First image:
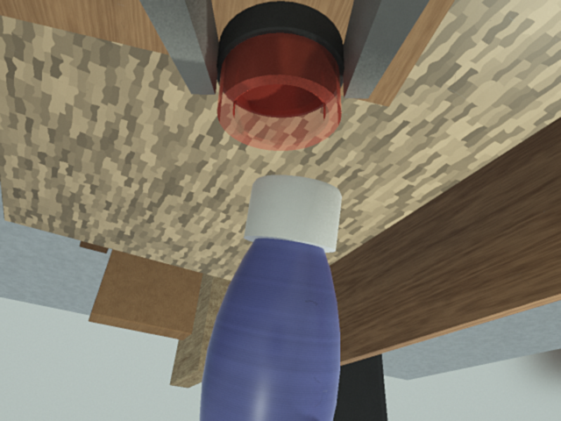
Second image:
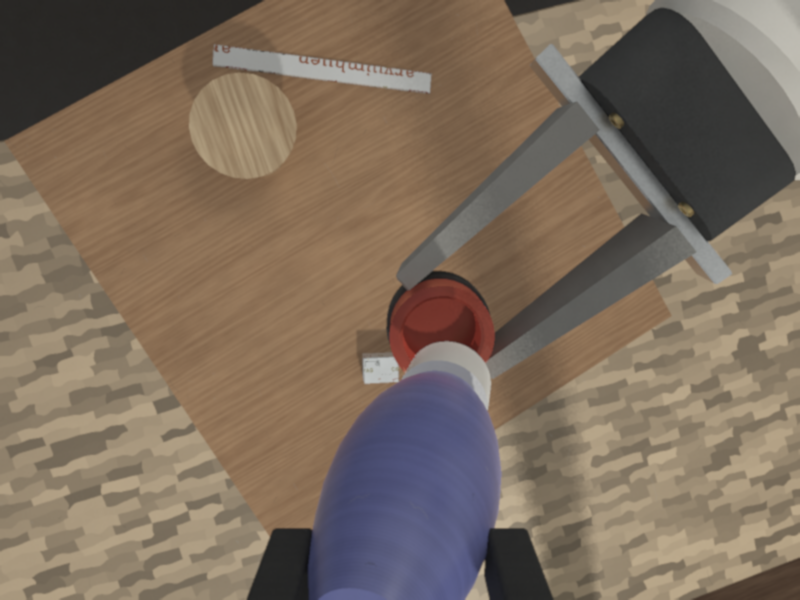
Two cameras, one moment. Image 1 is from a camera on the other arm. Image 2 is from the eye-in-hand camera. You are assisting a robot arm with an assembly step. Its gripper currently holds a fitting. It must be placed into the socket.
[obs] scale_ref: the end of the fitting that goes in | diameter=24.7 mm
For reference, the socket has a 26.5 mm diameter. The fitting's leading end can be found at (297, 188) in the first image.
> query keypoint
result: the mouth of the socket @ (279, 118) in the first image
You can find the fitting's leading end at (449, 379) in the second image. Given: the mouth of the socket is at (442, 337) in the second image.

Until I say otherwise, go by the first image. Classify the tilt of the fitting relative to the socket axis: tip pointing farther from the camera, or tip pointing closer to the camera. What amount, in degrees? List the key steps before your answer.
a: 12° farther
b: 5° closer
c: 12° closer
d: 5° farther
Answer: If it were straight, the fitting would be seen about 64° from end-on
It's seen about 76° from end-on
Its rear end leans 76 - 64 = 12° farther from the camera, so its tip points closer to the camera
Final answer: c
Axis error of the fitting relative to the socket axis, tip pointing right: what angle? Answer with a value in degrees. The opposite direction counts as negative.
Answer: 7
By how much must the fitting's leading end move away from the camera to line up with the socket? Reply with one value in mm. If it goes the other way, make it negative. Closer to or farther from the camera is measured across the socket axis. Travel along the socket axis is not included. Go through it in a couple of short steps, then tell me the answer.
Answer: The first image: tip at (297, 188), socket at (279, 118)
The second image: tip at (449, 379), socket at (442, 337)
Let g be the gap along the axis, d the offset away from the first image's camera, and s the offset to the right in the first image
s ≈ 5.4 mm
In the first image it looks 18.6 mm out along the axis: 0.81 g + 0.59 d - 0.02 s = 18.6
In the second image it looks -1.5 mm across the axis (right is positive): -0.89 d + 0.46 s = -1.5
Solving: g = 19.8 mm, d = 4.5 mm
Final answer: -4.5
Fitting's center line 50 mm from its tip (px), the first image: (270, 380)
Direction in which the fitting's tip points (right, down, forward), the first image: [0.15, -0.97, 0.20]
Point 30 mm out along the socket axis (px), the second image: (451, 369)
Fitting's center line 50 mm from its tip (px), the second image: (415, 481)
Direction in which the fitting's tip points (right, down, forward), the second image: [0.23, -0.25, 0.94]
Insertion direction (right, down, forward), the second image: [0.00, -0.21, 0.98]
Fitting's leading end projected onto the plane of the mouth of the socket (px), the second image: (443, 357)
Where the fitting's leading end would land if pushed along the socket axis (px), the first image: (297, 127)
